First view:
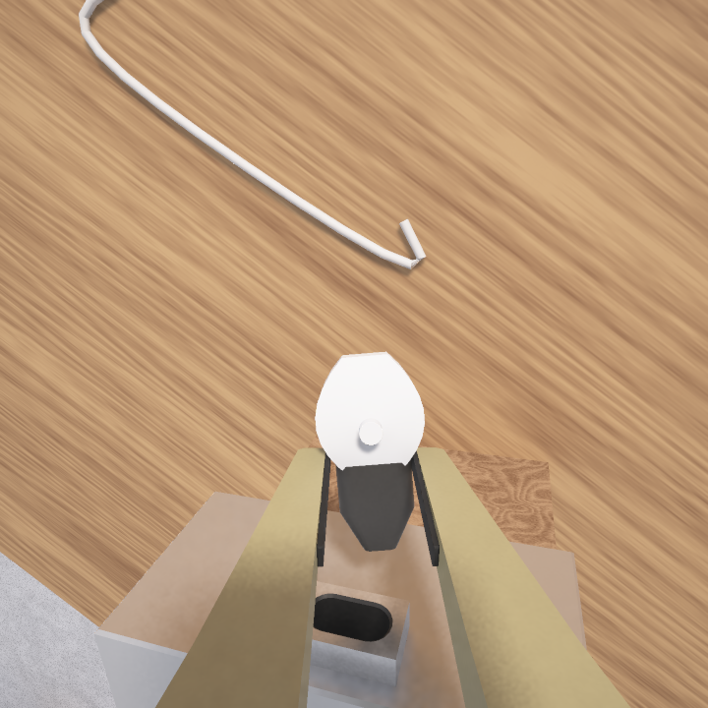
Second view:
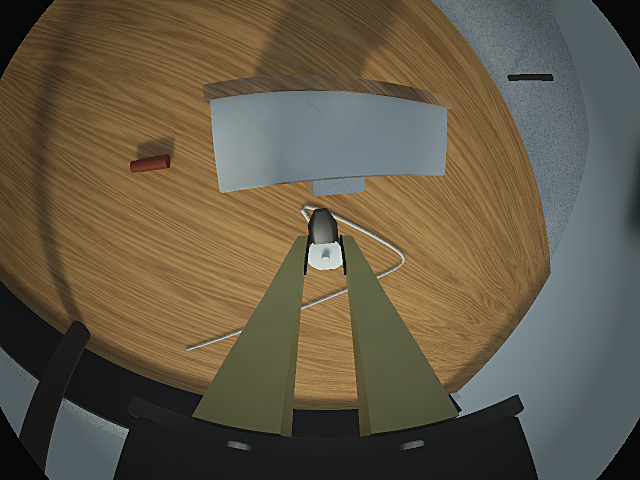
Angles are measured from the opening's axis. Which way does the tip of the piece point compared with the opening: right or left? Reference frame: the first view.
Right
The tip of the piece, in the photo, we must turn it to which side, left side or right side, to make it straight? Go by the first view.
left
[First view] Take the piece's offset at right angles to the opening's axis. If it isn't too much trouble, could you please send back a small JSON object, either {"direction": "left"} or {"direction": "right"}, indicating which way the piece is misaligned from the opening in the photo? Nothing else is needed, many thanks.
{"direction": "right"}
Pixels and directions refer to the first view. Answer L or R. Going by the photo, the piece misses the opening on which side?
R
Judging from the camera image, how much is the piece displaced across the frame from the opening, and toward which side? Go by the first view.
7.4 mm toward the right
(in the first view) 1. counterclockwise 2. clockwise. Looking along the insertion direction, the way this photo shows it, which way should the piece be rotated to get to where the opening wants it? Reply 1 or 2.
2
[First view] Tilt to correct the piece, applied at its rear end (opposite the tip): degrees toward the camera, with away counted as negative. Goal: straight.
15°
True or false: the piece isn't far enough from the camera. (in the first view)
False
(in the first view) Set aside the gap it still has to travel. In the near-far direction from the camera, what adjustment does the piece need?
Move it nearer the camera.
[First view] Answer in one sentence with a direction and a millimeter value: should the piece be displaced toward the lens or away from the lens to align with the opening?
It should be displaced 7.9 mm toward the lens.
